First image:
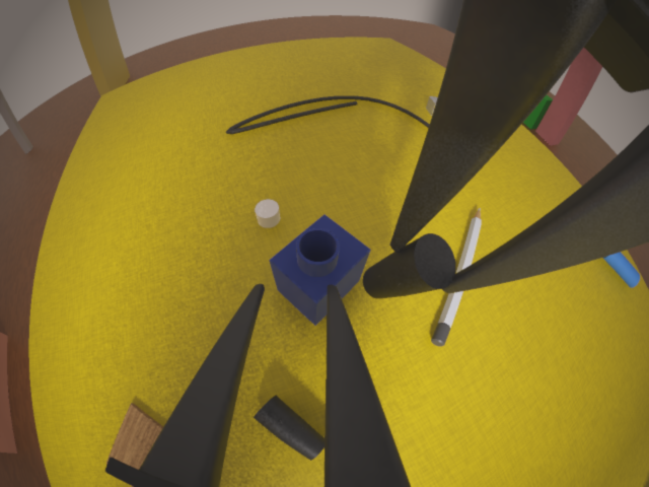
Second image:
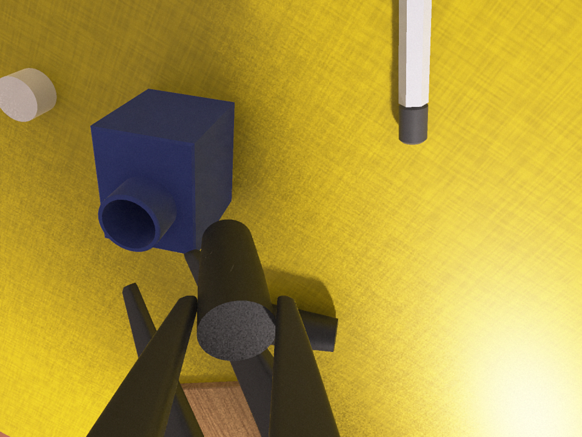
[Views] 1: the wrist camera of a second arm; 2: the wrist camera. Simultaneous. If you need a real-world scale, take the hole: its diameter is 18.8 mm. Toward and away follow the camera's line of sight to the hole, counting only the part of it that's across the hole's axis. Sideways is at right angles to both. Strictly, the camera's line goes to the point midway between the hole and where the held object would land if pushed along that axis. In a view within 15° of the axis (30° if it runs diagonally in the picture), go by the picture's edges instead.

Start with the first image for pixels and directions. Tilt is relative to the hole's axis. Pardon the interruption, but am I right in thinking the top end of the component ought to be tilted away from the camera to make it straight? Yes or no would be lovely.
Yes

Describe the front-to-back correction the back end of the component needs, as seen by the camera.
Leaning away from the camera

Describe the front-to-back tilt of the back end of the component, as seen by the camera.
Leaning toward the camera

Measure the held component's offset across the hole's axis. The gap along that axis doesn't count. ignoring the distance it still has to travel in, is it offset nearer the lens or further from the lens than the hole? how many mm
nearer the lens, 13 mm

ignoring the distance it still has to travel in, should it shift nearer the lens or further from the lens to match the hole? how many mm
further from the lens, 13 mm

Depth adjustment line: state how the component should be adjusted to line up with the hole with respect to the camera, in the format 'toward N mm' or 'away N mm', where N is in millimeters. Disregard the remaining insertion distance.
away 13 mm

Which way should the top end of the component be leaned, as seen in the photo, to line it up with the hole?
Left

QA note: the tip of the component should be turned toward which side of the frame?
Right

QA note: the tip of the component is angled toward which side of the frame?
Left

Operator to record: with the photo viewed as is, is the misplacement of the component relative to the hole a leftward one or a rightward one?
Rightward
